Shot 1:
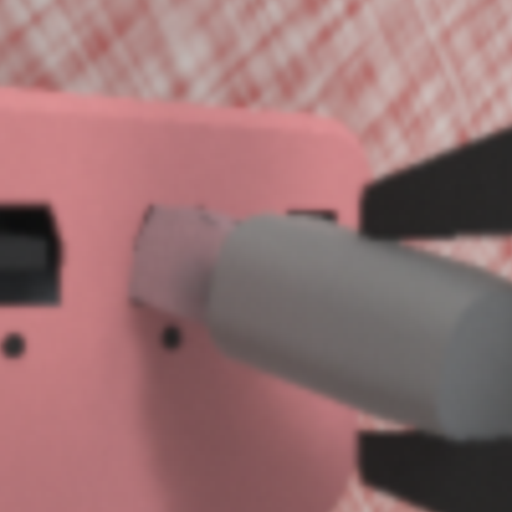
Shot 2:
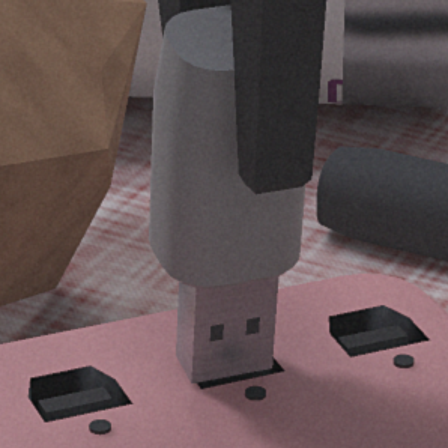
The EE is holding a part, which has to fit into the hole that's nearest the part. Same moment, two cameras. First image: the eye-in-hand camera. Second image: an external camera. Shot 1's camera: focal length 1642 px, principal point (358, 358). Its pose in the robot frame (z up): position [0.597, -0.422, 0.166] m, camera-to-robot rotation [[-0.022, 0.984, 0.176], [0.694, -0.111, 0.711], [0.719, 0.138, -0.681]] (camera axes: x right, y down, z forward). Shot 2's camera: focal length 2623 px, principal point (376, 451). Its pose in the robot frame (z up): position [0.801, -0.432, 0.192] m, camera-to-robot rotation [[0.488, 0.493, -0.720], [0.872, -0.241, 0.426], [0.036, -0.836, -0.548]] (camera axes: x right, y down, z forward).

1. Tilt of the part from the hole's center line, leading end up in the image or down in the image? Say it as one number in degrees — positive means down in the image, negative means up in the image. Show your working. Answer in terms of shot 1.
Leading end at (172, 251)
30 mm back along its center line: (449, 348)
If it were straight, that would be at (458, 293)
The difference has a component of 55.7 px down in the image
At about 14.81 px/mm, that's 55.7 / 14.81 = 3.8 mm
Its tail end leans asin(3.8 / 30) = 7° that way, so its leading end points up in the image
Answer: -7
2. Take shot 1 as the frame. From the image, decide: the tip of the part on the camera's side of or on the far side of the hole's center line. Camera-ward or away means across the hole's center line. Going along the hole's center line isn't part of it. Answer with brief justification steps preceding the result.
Shot 1: leading end at (172, 251), hole at (174, 255)
Shot 2: leading end at (218, 354), hole at (227, 360)
Let g be the gap along the axis, d the offset away from shot 1's camera, and s the offset downward in shot 1
s ≈ -0.2 mm
In shot 1 it looks -0.2 mm out along the axis: 0.65 g + 0.76 d = -0.2
In shot 2 it looks -0.8 mm across the axis (right is positive): 0.96 d + 0.28 s = -0.8
Solving: g = 0.6 mm, d = -0.8 mm
Answer: Camera's side
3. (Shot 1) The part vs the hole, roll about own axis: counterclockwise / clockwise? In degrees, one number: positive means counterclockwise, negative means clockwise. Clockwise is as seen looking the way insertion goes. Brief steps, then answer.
Across its leading end, its midline runs from (164, 296) to (179, 206)
Matched to the hole, that would run from (166, 296) to (178, 206)
So it's rolled about 2° clockwise
Answer: -2
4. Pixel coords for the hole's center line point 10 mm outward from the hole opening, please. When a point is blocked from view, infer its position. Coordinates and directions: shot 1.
(259, 267)
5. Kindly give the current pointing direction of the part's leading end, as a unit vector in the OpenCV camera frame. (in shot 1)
[-0.70, -0.26, 0.66]
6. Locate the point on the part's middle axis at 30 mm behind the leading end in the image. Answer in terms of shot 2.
(233, 82)
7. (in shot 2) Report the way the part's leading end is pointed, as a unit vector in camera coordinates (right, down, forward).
[-0.08, 0.76, 0.64]
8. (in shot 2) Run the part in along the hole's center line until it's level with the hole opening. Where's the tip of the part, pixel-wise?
(218, 360)
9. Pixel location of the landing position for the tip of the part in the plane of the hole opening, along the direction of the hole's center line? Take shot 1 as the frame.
(167, 251)
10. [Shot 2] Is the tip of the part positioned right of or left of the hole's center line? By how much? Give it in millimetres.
Left, 0.8 mm
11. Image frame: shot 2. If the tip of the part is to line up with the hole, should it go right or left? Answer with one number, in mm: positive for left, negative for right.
-0.8
